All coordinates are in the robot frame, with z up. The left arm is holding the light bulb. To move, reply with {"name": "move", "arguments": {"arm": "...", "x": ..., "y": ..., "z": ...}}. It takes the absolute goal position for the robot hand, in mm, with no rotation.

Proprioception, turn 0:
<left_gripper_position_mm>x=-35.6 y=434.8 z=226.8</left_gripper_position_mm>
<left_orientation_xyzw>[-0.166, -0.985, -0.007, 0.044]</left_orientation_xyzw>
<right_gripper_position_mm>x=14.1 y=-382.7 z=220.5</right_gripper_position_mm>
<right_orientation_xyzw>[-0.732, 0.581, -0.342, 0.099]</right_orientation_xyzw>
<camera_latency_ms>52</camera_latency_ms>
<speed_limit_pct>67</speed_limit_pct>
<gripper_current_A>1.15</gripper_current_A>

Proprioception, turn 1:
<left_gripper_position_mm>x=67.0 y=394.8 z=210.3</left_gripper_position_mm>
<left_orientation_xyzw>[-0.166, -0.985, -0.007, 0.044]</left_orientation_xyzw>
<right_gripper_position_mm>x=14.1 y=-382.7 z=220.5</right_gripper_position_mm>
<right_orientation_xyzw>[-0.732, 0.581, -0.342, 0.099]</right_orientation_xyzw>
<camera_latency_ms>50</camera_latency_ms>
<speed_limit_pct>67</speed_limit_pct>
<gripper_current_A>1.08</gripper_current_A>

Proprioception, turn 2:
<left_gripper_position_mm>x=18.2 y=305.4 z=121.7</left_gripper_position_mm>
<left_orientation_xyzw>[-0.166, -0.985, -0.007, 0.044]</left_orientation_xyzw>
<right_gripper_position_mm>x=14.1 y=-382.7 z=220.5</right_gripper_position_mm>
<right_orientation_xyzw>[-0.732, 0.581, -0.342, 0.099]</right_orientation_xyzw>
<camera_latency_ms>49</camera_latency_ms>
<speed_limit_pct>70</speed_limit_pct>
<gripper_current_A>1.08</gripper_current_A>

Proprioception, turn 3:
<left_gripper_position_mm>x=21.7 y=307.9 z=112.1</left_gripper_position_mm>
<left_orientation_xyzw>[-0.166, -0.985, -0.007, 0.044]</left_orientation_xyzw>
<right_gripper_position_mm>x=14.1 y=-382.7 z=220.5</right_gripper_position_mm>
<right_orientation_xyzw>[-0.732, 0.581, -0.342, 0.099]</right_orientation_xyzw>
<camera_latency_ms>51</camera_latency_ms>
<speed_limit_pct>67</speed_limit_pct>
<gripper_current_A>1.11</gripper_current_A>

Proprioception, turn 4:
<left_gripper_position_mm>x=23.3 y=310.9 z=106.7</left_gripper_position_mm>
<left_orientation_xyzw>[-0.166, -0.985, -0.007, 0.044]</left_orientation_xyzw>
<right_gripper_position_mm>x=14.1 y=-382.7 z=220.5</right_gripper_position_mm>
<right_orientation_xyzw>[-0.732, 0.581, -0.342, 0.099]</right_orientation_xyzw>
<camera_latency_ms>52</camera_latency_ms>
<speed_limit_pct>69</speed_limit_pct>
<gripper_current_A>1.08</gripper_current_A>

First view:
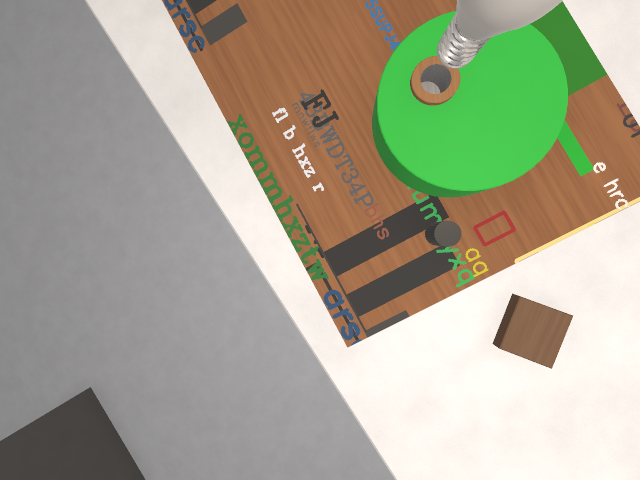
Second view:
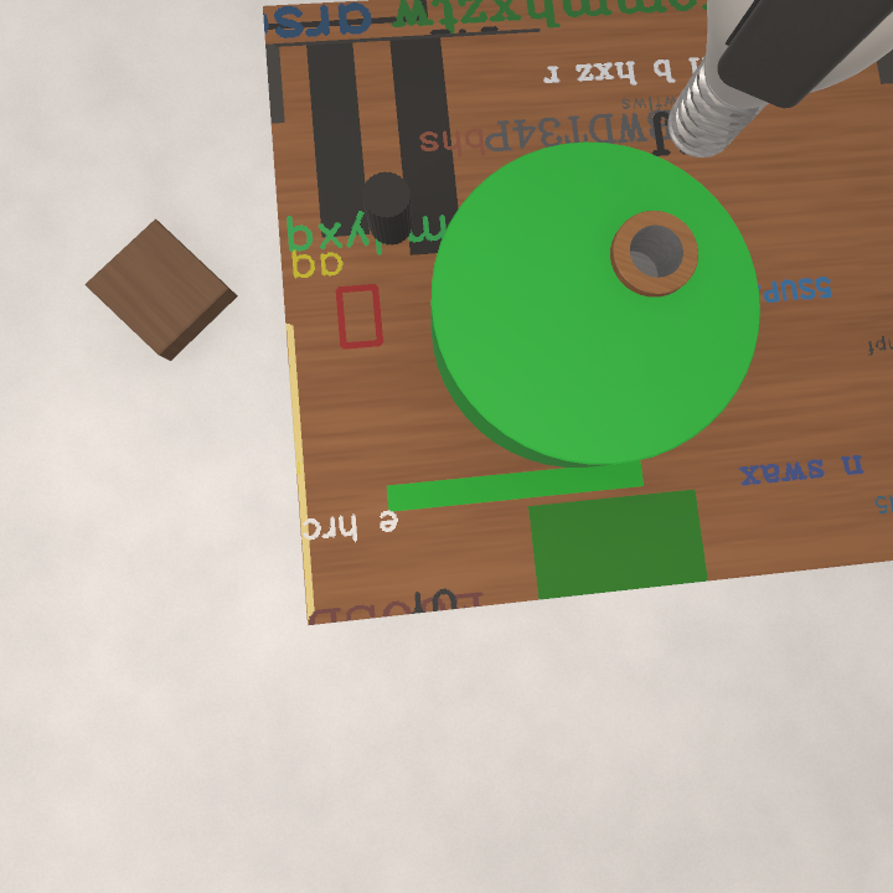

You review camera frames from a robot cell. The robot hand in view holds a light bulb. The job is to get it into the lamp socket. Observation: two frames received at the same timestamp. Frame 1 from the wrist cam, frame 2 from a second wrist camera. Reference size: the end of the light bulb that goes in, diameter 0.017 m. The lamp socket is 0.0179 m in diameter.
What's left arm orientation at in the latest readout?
[-0.166, -0.985, -0.007, 0.044]
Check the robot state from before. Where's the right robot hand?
x=14.1 y=-382.7 z=220.5
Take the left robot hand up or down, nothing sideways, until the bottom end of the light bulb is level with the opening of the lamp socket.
{"name": "move", "arguments": {"arm": "left", "x": 23.3, "y": 310.9, "z": 66.5}}
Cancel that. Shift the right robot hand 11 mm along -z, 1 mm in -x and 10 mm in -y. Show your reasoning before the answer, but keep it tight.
Now at x=14.1 y=-382.7 z=220.5
Move by x=-1.0 y=-10.0 z=-11.0
x: 14.1 - 1.0 = 13.1
y: -382.7 - 10.0 = -392.7
z: 220.5 - 11.0 = 209.5
Final answer: {"name": "move", "arguments": {"arm": "right", "x": 13.1, "y": -392.7, "z": 209.5}}
